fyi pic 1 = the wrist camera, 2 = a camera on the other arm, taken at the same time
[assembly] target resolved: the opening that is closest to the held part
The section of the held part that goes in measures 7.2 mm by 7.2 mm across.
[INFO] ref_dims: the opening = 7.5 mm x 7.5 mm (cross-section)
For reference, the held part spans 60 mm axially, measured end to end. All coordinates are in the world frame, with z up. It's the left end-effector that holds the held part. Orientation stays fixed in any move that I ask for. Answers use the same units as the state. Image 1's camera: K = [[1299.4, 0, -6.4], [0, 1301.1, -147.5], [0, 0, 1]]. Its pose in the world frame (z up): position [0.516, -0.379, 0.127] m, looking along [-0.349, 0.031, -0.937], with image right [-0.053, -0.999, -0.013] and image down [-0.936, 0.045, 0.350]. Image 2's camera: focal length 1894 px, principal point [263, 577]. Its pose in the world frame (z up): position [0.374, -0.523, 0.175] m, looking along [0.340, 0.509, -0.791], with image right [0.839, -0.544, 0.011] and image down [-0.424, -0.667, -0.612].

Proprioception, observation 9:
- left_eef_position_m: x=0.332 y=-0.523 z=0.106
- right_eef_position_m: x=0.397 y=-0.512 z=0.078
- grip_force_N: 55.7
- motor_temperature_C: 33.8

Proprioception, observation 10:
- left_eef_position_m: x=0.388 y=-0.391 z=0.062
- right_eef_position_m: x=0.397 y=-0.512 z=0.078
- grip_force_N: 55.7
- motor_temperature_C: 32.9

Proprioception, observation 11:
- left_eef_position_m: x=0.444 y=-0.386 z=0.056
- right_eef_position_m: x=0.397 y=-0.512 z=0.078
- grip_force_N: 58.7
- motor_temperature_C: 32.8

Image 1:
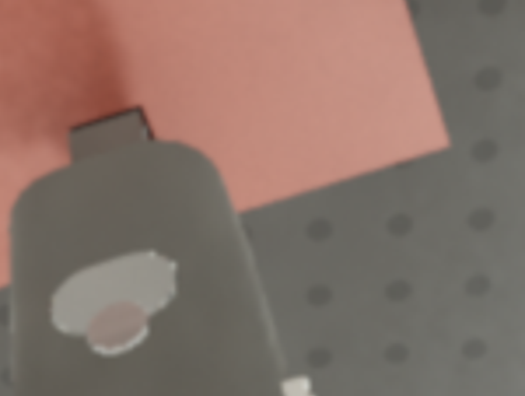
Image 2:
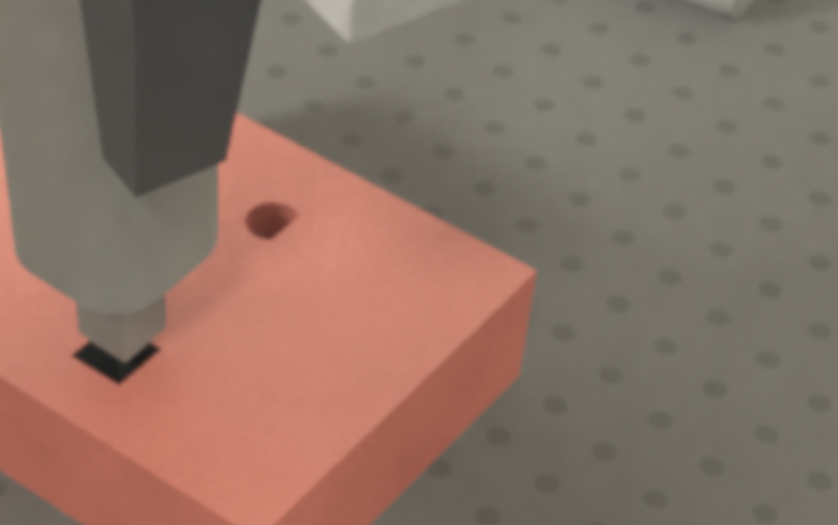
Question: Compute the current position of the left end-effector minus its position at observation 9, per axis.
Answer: x=0.112 y=0.137 z=-0.050
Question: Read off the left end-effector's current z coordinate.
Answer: 0.056
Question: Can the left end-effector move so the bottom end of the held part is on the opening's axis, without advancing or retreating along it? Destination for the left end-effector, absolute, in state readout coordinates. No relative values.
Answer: x=0.443 y=-0.386 z=0.056
